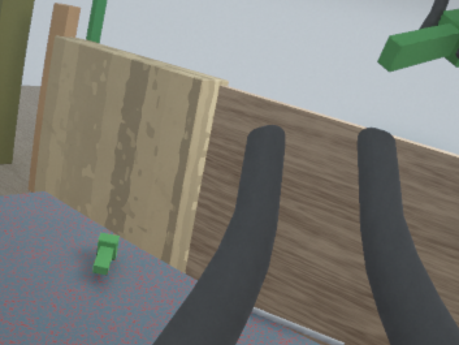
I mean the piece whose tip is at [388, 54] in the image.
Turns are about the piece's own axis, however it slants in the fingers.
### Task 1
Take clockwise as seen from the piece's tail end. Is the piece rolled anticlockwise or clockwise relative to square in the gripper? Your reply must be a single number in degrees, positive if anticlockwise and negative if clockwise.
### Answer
19
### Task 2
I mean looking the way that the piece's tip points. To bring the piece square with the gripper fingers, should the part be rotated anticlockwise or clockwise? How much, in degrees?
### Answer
clockwise, 19 degrees
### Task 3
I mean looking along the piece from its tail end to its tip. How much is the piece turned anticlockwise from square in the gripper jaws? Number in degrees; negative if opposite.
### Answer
19
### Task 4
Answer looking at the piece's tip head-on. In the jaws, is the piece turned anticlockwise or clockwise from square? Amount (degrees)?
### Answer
clockwise, 19 degrees
